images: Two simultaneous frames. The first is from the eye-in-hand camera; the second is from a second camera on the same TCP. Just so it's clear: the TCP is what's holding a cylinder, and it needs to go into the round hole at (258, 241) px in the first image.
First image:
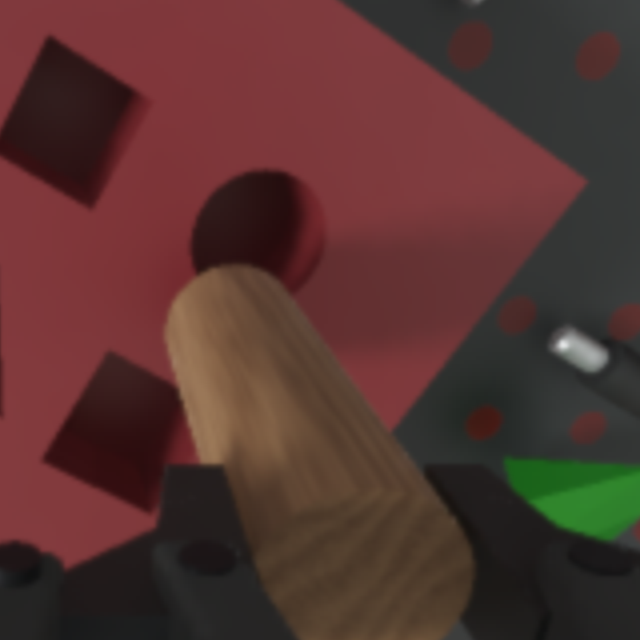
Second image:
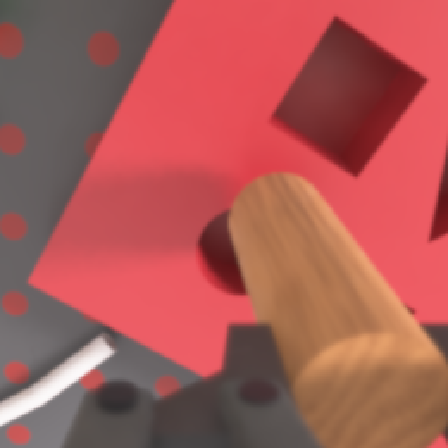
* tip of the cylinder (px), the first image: (230, 329)
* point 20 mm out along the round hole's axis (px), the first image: (291, 273)
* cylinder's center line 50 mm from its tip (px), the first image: (299, 470)
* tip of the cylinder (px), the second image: (276, 220)
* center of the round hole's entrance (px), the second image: (243, 252)
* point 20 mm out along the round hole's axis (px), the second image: (248, 285)
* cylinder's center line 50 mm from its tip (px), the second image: (326, 321)
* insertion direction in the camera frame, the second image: [0.06, -0.49, 0.87]
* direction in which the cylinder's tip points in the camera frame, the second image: [0.00, -0.49, 0.87]
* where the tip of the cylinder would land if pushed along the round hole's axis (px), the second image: (272, 206)
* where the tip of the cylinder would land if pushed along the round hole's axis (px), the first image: (217, 310)
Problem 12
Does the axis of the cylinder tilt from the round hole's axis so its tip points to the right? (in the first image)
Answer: yes
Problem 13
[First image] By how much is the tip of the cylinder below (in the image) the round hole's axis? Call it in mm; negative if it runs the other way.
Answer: +11.3
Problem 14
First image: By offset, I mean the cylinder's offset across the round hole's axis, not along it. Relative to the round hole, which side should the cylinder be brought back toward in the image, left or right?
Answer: Right
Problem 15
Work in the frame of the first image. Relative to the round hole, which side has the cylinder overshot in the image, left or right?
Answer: Left
